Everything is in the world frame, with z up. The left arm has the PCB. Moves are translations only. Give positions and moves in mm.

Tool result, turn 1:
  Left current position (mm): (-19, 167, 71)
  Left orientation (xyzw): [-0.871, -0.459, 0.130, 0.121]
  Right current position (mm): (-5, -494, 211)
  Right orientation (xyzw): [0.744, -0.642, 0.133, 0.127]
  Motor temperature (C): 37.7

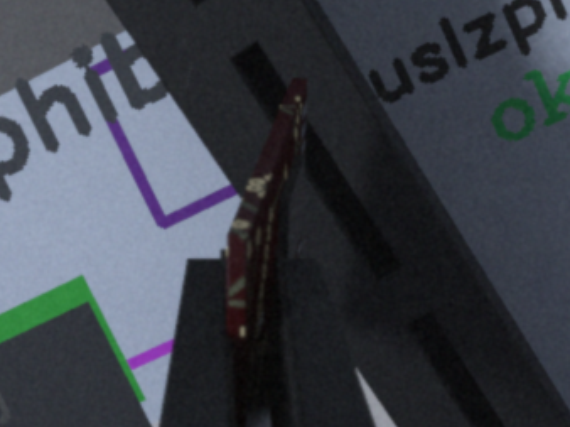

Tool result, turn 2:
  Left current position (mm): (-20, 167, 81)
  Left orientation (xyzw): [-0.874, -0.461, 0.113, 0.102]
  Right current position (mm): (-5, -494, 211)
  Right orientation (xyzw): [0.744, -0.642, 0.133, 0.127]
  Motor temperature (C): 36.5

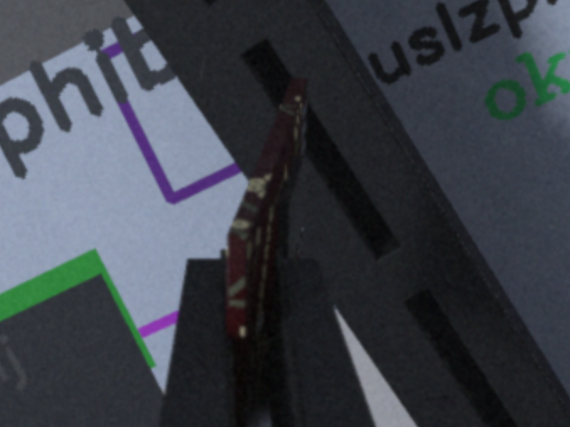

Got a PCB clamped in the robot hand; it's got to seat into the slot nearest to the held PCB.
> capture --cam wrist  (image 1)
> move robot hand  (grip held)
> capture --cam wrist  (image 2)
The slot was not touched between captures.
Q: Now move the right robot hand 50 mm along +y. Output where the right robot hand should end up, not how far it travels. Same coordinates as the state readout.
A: (-5, -444, 211)
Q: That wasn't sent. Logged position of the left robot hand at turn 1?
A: (-19, 167, 71)
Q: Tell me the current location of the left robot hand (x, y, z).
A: (-20, 167, 81)
